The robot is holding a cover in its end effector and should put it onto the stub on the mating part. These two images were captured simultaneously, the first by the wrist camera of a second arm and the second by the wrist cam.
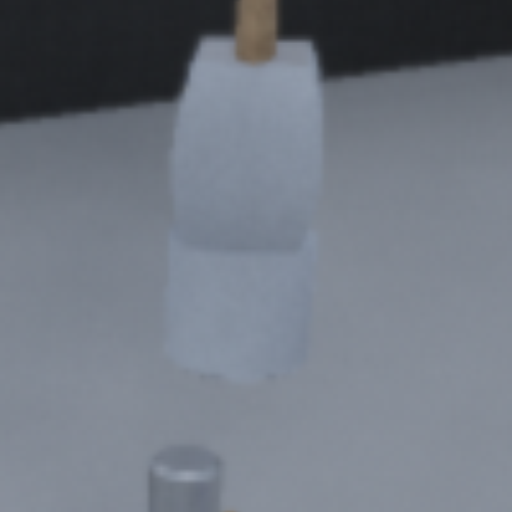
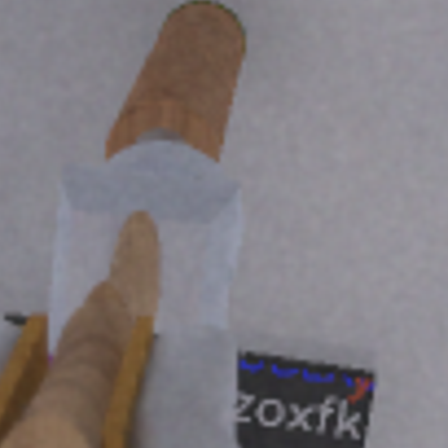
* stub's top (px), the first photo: (186, 458)
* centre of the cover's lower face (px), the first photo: (236, 354)
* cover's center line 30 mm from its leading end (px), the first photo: (255, 42)
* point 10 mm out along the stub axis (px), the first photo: (191, 363)
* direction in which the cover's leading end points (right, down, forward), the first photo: [-0.01, 0.89, 0.46]
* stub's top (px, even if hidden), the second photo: (114, 285)
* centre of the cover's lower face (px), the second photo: (161, 222)
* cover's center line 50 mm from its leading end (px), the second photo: (108, 348)
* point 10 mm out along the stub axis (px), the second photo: (104, 313)
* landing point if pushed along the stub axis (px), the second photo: (167, 204)
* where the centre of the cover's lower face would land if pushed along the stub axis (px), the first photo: (231, 424)
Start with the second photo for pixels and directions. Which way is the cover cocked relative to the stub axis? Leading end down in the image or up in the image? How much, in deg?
down, 3.0 degrees
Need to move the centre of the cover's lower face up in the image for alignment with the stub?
no
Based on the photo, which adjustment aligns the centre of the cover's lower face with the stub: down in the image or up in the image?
down
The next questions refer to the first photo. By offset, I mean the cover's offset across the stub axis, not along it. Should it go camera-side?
Yes.
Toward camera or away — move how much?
7.7 mm toward the camera.
